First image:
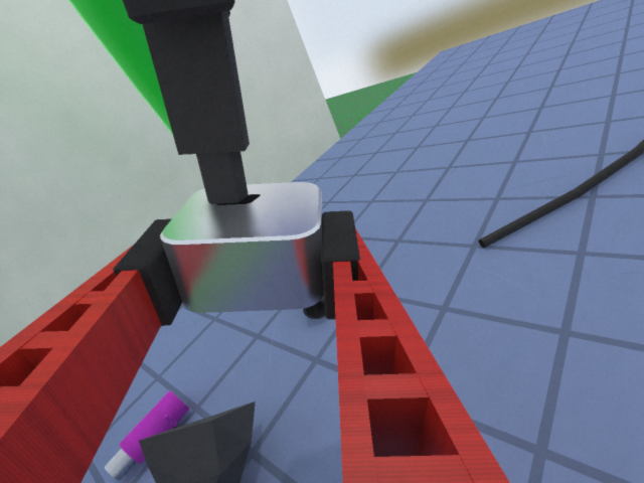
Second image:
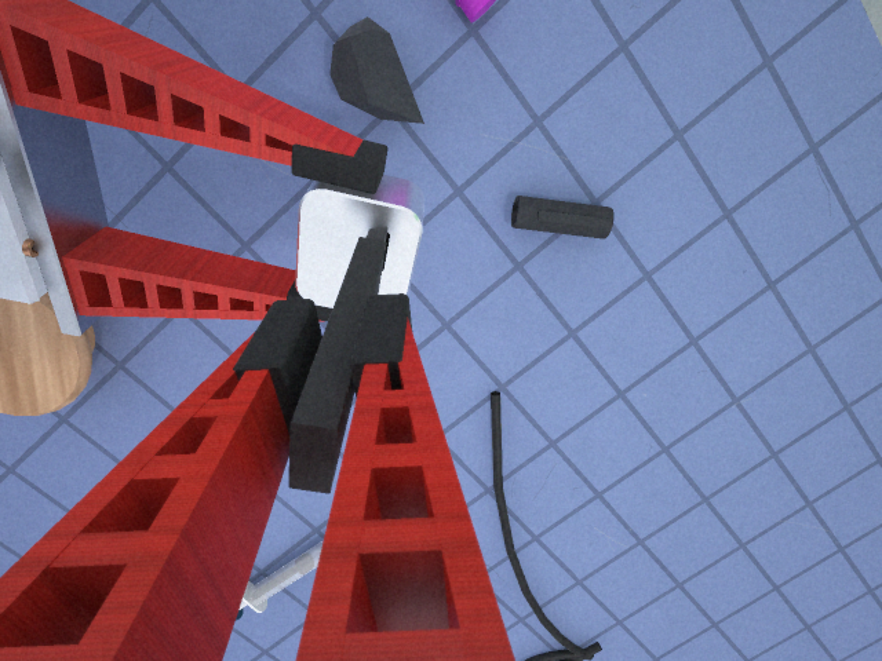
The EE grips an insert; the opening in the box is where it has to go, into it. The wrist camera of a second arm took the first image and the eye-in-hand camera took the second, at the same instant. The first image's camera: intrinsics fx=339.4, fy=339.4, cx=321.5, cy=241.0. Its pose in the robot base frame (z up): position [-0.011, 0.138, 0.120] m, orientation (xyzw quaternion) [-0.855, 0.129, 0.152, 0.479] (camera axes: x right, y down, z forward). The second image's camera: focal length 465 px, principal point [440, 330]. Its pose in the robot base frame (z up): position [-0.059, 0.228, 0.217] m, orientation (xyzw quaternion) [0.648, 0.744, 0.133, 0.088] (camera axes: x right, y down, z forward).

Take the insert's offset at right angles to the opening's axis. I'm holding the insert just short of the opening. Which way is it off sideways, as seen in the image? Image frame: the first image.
Left.
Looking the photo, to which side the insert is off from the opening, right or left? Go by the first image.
Left
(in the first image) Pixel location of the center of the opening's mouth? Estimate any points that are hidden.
[235, 199]
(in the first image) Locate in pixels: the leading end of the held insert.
[226, 199]
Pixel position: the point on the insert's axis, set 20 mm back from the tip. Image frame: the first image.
[208, 117]
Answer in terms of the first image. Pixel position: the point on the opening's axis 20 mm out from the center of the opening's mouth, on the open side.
[219, 117]
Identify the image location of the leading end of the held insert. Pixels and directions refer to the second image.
[376, 242]
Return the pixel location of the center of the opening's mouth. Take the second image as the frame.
[375, 250]
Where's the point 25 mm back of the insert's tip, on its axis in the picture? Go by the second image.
[360, 296]
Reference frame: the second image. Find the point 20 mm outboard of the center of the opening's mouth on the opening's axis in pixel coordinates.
[364, 292]
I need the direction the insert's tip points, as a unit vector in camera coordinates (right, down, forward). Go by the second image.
[0.03, -0.61, 0.79]
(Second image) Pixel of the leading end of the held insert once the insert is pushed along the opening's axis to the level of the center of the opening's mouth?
[376, 242]
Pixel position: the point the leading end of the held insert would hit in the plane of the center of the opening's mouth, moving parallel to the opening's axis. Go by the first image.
[226, 200]
